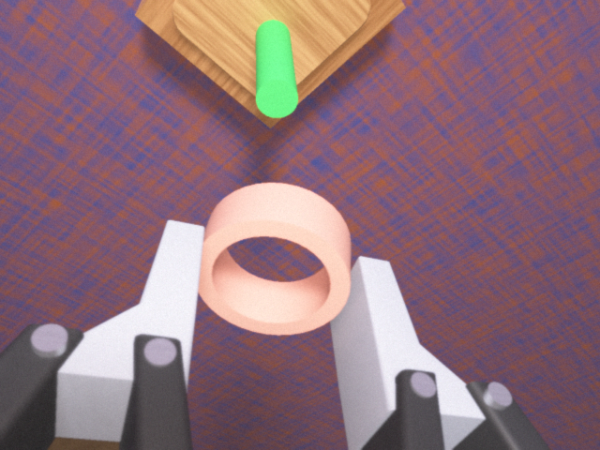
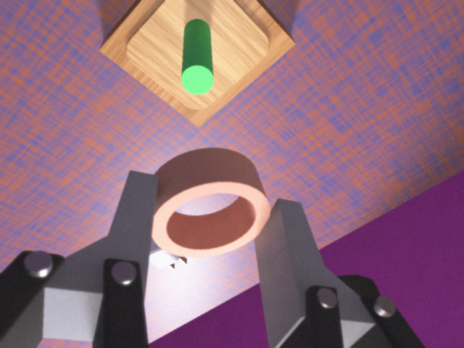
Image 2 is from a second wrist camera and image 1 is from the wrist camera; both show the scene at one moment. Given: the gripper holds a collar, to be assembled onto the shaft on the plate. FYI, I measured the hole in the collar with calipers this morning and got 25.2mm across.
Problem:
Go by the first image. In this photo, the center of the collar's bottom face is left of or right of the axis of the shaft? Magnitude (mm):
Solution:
Left, 1.8 mm
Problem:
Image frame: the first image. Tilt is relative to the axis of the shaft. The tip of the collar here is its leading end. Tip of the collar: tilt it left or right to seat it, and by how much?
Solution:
Left by 9°
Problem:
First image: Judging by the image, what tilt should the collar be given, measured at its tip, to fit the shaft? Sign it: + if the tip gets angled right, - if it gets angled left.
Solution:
-9°
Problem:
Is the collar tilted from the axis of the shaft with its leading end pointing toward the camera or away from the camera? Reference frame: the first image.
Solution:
Away
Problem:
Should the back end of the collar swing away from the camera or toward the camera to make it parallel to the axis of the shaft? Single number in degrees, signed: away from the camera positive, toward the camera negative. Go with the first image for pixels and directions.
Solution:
5
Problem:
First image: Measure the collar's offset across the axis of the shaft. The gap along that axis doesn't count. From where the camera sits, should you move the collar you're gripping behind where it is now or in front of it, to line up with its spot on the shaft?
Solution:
In front
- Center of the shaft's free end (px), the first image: [277, 99]
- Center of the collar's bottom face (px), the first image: [278, 242]
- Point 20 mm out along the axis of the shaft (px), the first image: [279, 132]
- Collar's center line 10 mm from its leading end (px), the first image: [272, 272]
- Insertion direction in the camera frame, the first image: [-0.07, -0.67, 0.74]
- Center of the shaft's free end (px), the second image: [197, 80]
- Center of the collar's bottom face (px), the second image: [203, 188]
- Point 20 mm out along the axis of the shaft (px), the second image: [197, 106]
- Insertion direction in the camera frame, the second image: [-0.07, -0.67, 0.74]
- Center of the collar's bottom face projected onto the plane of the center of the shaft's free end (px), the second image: [201, 79]
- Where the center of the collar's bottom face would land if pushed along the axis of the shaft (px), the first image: [271, 101]
